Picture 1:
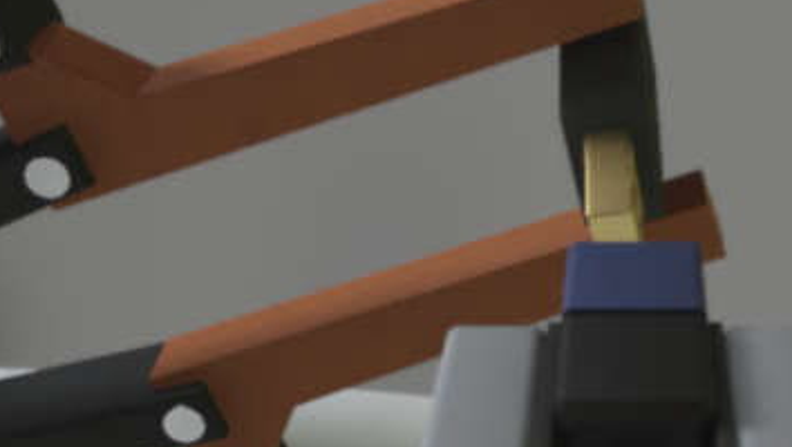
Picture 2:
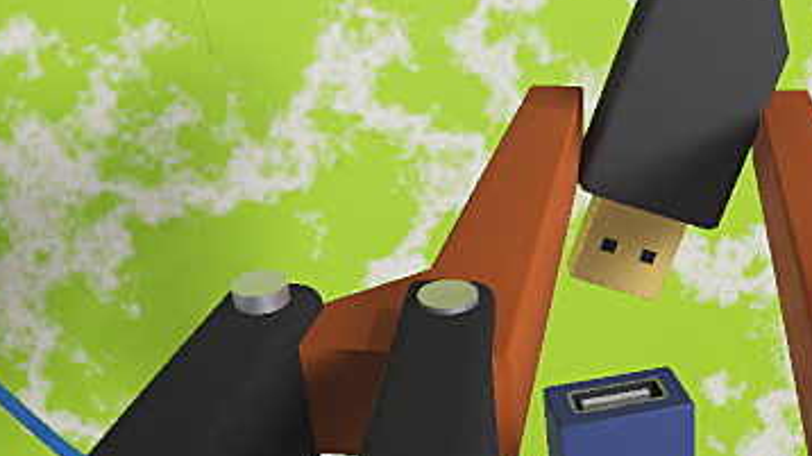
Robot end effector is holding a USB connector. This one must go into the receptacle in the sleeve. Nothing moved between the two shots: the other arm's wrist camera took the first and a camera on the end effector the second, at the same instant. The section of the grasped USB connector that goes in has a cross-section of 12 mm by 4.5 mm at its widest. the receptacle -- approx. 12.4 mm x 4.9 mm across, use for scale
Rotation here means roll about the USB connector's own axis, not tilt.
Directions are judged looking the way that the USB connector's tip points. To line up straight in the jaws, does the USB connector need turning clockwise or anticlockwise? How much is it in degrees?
11 degrees clockwise

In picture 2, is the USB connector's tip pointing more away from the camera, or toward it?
away

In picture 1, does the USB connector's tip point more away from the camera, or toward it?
toward
